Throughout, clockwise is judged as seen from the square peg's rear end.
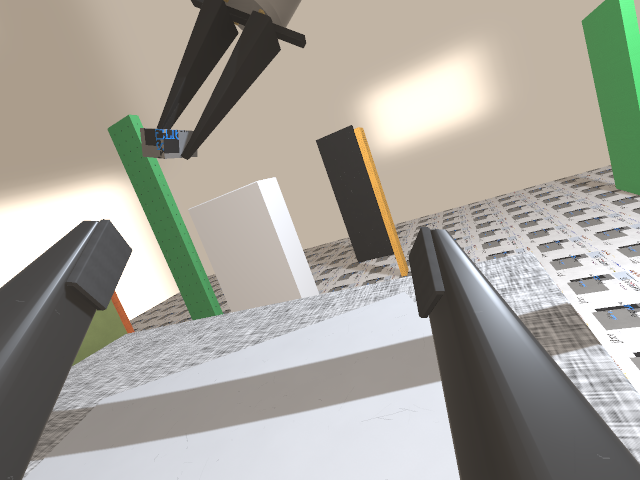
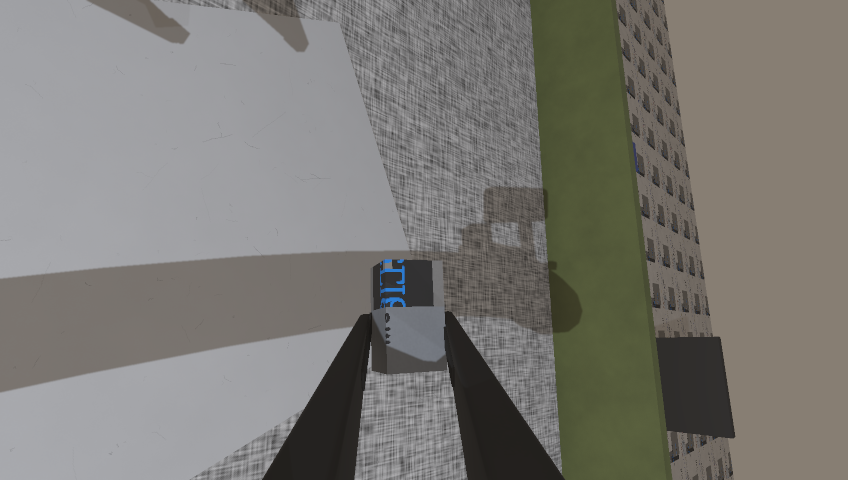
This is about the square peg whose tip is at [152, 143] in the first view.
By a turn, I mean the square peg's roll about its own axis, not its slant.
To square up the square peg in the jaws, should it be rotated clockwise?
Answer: no

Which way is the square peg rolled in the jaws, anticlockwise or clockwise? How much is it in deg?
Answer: clockwise, 18°
